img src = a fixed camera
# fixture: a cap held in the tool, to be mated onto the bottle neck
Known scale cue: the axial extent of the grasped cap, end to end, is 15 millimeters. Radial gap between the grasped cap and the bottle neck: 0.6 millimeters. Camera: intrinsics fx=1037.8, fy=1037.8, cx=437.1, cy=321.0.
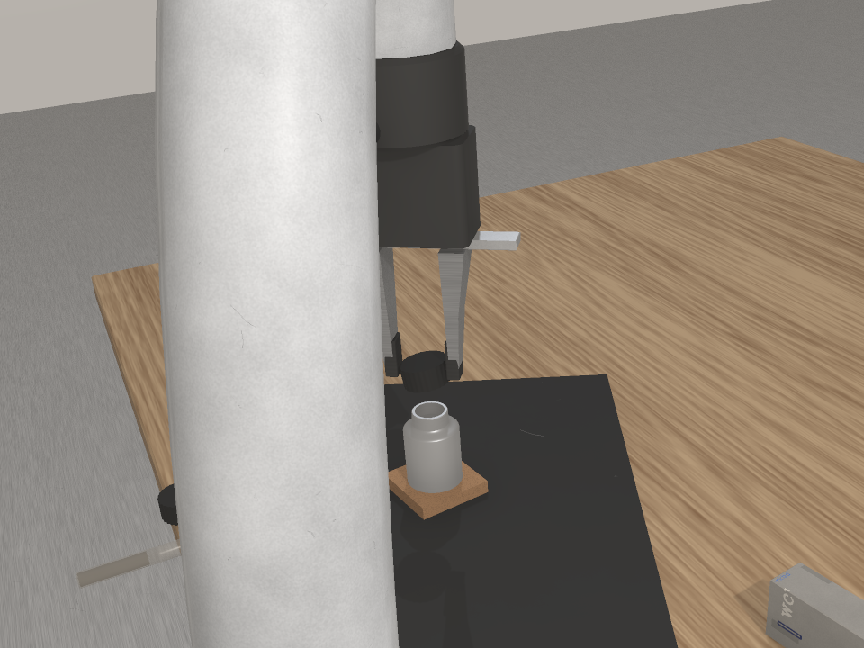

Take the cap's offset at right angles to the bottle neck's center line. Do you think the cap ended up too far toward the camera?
Yes
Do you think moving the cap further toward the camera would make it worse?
Yes
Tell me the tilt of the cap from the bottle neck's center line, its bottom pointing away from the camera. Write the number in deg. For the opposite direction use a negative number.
-4
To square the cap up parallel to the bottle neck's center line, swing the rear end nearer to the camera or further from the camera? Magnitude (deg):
nearer, 4°
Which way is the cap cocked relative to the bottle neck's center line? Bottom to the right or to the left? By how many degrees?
right, 9°
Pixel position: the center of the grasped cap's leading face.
(427, 381)
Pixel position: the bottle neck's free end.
(429, 410)
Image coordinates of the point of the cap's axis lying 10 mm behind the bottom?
(424, 367)
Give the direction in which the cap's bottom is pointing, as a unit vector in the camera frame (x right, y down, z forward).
[0.22, 0.90, 0.37]
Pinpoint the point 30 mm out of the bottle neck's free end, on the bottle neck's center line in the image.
(426, 370)
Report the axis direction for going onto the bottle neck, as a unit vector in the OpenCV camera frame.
[0.07, 0.90, 0.42]
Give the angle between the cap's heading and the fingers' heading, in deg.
9°
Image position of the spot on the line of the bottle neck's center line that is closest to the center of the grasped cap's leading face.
(427, 377)
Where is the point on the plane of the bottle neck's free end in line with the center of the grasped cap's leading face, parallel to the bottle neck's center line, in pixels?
(430, 413)
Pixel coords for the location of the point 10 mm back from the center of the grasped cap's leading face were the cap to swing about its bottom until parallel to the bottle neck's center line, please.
(426, 367)
